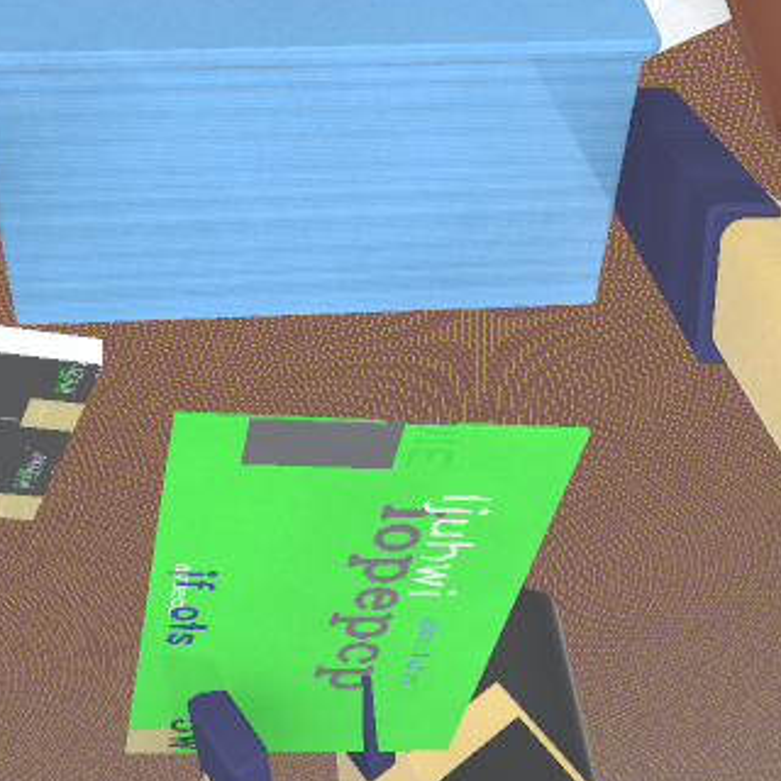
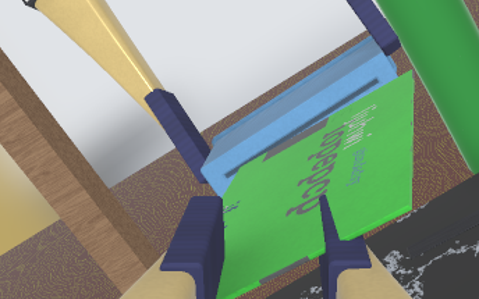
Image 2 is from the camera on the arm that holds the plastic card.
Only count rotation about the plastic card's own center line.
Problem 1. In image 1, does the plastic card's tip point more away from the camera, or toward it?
toward
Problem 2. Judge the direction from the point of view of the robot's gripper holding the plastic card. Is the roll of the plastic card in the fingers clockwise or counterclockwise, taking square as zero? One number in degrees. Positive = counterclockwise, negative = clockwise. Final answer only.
32
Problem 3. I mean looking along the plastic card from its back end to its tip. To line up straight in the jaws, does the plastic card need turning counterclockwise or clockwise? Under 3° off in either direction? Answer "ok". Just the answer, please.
clockwise
